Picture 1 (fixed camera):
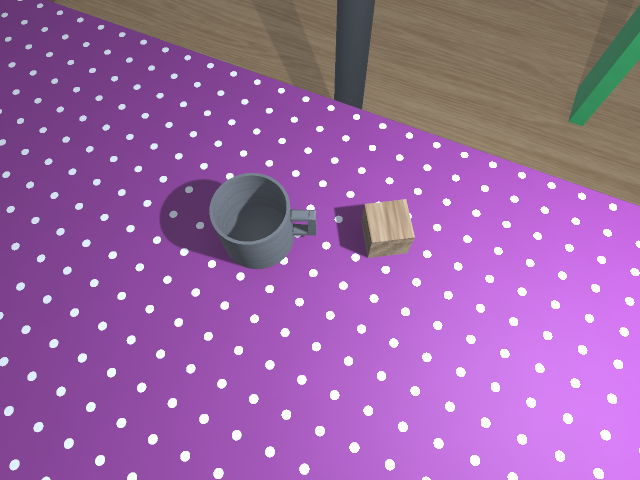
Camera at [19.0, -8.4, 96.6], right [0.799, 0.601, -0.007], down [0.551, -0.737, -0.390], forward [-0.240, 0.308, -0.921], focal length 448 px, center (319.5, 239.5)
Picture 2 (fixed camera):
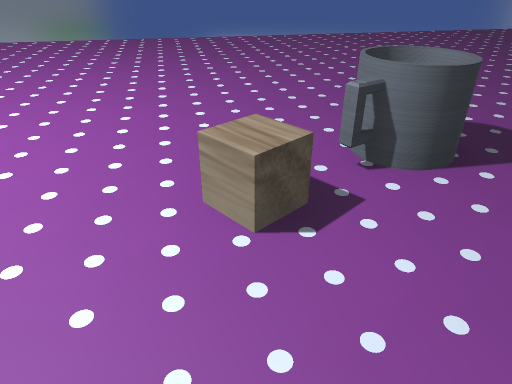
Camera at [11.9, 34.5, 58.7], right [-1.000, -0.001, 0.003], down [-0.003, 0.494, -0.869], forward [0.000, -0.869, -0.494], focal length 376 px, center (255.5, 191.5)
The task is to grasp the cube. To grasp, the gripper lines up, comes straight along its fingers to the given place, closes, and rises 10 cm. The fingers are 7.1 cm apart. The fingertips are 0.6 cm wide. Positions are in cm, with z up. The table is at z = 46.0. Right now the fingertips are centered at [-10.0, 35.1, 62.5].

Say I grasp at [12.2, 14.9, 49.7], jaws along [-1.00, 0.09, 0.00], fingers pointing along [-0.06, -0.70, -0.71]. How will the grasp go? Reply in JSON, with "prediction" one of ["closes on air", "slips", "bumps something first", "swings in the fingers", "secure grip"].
{"prediction": "slips"}
